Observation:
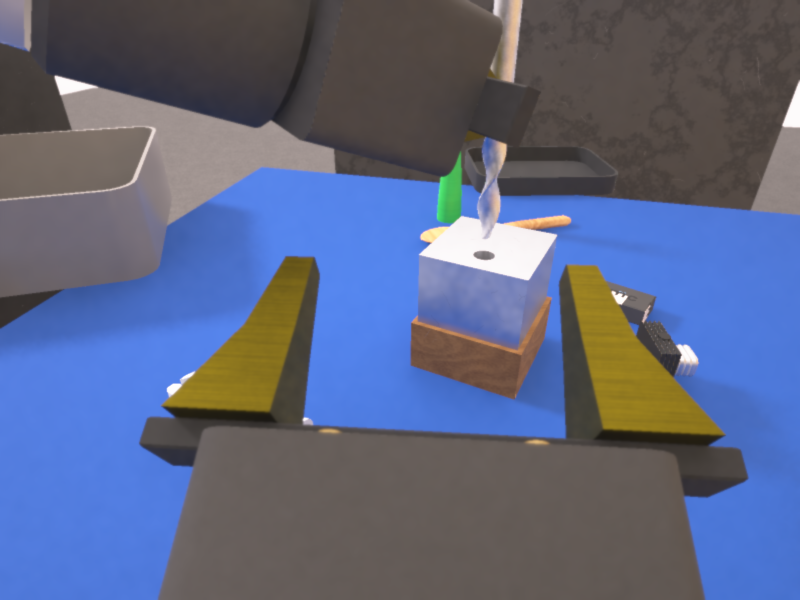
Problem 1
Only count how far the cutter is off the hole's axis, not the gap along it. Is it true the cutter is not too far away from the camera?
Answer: Yes
